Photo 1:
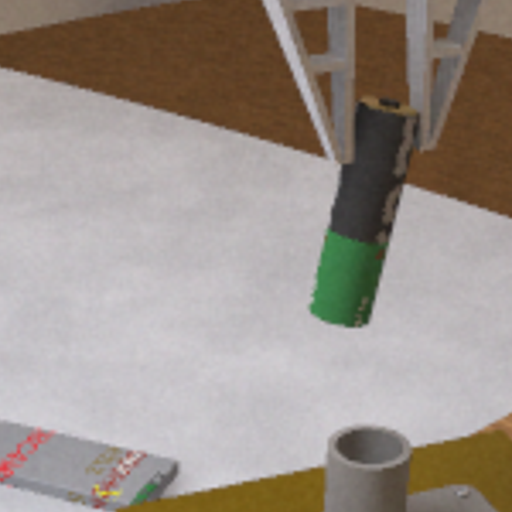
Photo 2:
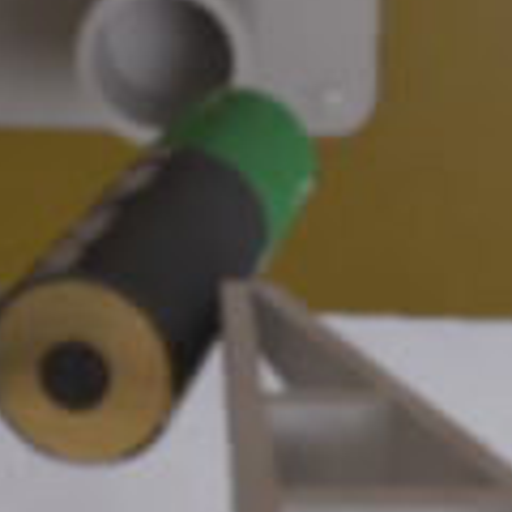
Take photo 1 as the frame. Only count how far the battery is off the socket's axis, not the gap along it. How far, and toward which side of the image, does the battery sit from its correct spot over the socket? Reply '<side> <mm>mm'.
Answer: left 8.9mm
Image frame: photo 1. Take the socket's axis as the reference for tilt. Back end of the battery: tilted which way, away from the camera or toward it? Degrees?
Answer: Away from the camera, 4.9°
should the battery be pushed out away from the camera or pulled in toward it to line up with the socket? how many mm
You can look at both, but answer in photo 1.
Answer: pushed out away from the camera, 4.6 mm
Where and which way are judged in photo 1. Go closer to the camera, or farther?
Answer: Farther.
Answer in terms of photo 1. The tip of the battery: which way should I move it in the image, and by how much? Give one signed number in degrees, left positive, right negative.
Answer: -10.0°
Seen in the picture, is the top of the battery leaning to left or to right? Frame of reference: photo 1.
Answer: right
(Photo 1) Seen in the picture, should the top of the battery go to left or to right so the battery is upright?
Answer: left
